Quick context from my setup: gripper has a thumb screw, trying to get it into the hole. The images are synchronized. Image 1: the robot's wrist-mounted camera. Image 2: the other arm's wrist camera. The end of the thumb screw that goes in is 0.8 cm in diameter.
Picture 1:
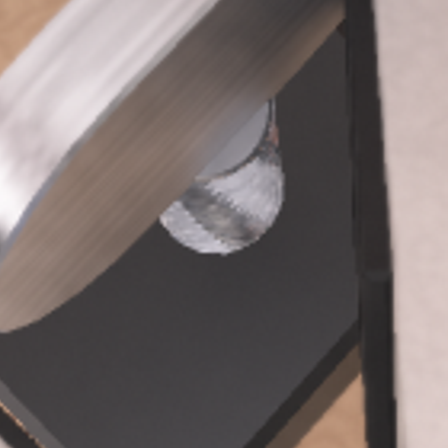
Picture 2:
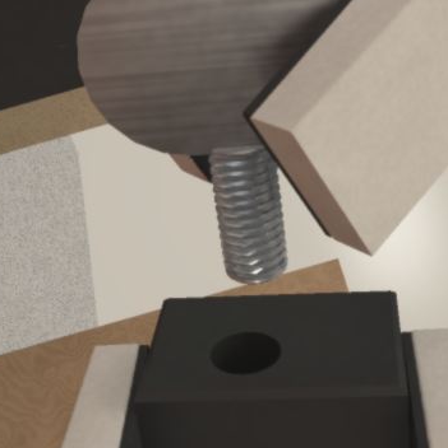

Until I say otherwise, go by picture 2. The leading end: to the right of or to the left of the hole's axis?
right
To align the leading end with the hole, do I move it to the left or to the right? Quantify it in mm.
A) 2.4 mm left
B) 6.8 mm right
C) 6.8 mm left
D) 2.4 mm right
A
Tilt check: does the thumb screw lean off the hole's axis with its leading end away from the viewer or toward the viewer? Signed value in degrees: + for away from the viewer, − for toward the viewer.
1
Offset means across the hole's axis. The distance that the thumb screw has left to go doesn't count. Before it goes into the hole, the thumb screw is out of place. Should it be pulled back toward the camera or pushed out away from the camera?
Pulled back
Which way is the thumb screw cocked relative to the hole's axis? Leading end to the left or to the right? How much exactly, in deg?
right, 2°
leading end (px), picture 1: [217, 188]
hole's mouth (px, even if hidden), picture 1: [208, 161]
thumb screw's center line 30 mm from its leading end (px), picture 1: [184, 36]
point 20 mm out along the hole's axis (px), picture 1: [189, 84]
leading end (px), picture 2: [256, 267]
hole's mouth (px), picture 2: [245, 352]
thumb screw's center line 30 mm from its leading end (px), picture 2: [226, 34]
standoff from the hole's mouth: 10.2 mm
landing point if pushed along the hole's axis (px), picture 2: [263, 336]
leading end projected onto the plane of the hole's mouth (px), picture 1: [225, 222]
